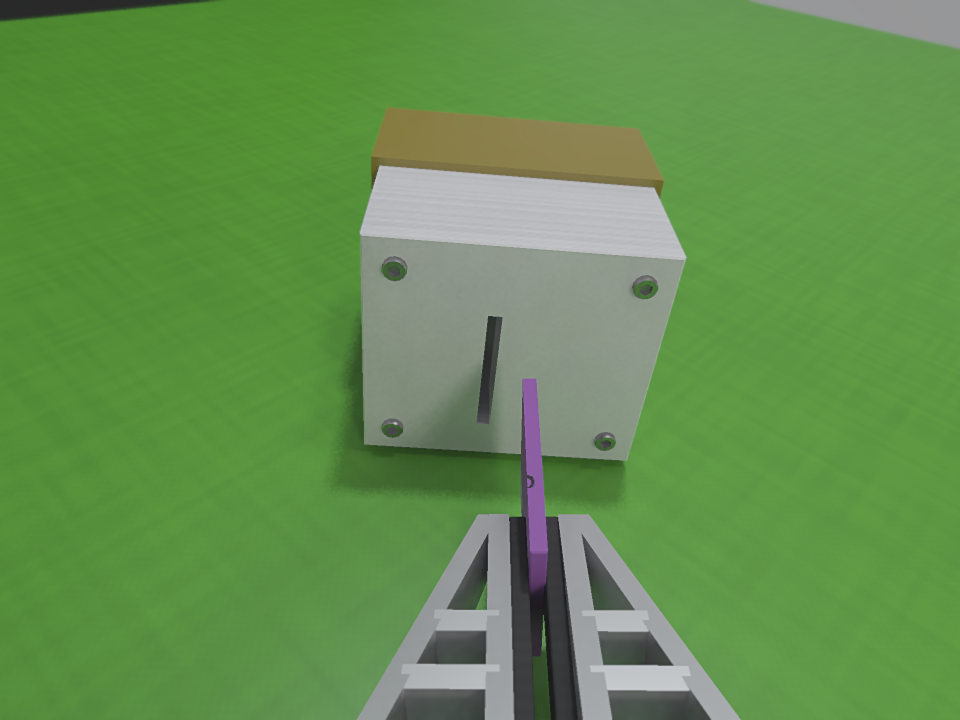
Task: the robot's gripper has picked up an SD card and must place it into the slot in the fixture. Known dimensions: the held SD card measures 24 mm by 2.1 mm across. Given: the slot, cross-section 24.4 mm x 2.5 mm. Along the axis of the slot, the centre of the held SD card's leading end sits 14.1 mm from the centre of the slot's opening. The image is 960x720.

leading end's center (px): [527, 433]
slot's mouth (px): [488, 373]
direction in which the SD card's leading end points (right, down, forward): [0.02, -0.63, 0.78]
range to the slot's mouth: 12.8 cm
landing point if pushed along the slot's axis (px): [523, 379]
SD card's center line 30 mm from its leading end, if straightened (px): [539, 591]
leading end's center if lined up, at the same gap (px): [489, 427]

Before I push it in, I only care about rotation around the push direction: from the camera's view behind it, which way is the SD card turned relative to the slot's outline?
Counterclockwise

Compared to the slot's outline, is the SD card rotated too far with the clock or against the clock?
against

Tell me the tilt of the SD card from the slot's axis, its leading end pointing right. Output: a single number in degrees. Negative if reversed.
1

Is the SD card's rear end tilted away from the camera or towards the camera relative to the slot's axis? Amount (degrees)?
away, 2°

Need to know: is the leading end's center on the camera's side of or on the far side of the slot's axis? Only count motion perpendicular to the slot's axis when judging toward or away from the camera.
far side

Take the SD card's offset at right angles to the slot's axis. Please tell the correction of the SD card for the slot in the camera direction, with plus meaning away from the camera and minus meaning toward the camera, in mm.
-2 mm

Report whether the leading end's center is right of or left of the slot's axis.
right

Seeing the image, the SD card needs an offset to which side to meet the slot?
The left
